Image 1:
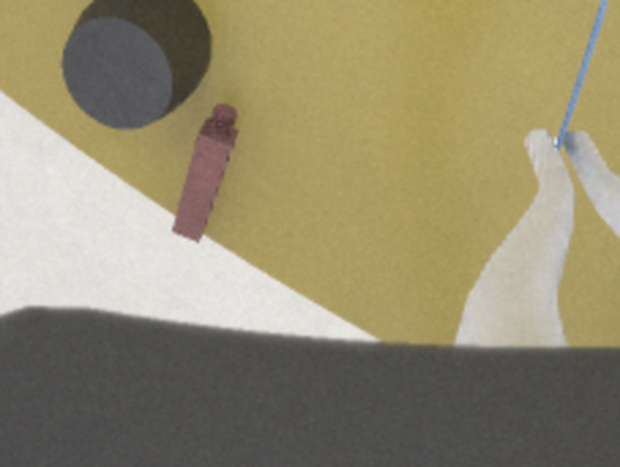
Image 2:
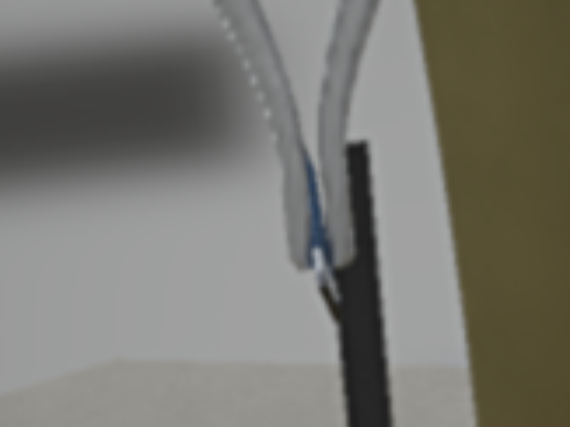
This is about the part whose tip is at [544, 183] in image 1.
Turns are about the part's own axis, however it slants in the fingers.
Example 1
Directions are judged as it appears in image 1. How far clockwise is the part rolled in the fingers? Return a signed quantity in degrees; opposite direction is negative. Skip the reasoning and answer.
17
